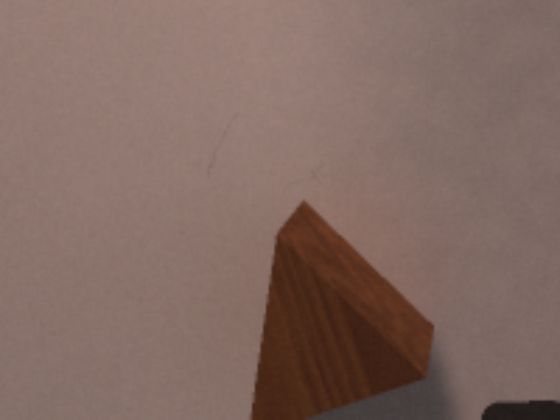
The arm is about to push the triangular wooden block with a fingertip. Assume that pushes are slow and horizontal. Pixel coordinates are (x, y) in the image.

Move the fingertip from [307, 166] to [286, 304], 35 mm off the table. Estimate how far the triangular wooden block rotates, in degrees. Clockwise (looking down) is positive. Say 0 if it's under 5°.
-34
